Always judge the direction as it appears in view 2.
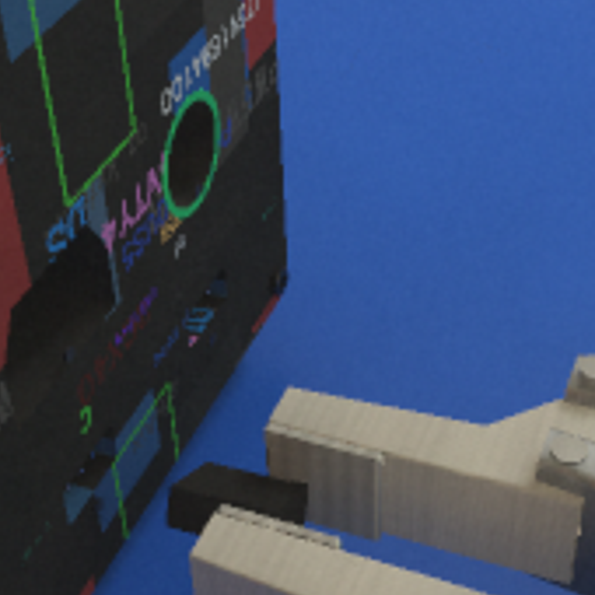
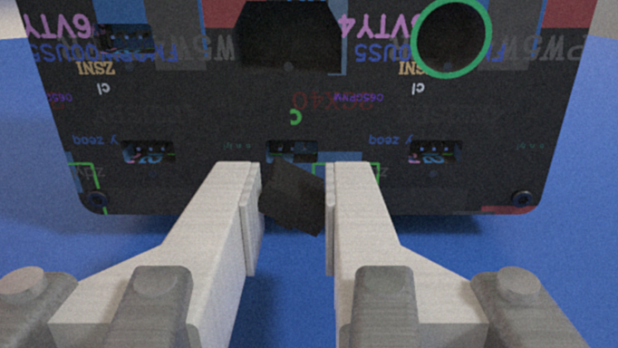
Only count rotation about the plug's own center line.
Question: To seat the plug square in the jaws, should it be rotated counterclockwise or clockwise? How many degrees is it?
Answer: 30 degrees counterclockwise
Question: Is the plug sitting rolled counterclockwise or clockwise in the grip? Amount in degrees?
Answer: 30 degrees clockwise
